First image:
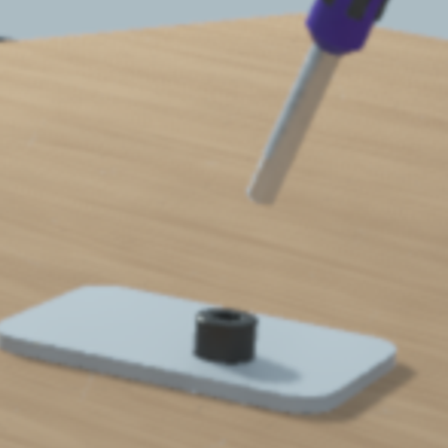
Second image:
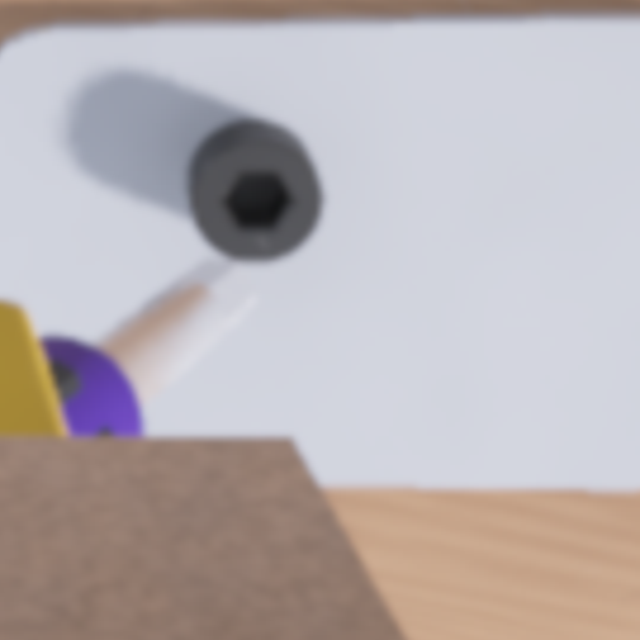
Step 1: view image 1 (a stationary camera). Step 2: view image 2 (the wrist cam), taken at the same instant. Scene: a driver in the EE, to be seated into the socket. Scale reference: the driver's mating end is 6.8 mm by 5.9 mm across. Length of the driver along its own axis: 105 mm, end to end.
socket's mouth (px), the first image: [227, 315]
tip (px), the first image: [259, 198]
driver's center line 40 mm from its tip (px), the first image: [333, 35]
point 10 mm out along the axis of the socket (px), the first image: [230, 271]
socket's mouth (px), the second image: [257, 203]
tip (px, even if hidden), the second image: [223, 289]
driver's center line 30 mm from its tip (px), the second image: [109, 379]
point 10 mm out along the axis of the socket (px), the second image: [264, 231]
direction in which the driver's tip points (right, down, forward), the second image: [0.49, -0.22, 0.84]
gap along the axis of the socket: 27 mm
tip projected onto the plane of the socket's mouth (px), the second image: [207, 205]
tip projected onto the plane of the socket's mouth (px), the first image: [249, 319]
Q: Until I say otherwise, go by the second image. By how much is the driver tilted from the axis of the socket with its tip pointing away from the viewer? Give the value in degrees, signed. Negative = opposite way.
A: 8.3
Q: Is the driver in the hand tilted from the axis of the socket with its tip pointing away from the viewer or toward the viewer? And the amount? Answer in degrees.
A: away, 8.3°
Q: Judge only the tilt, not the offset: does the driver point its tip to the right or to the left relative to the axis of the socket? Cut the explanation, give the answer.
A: right
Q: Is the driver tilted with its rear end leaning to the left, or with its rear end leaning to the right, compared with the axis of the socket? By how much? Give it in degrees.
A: left, 19.9°
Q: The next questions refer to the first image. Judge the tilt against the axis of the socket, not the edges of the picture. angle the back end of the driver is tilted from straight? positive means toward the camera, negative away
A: +11.9°
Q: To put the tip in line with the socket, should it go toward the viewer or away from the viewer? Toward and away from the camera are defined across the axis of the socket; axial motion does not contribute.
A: away
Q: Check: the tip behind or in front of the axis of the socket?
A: in front
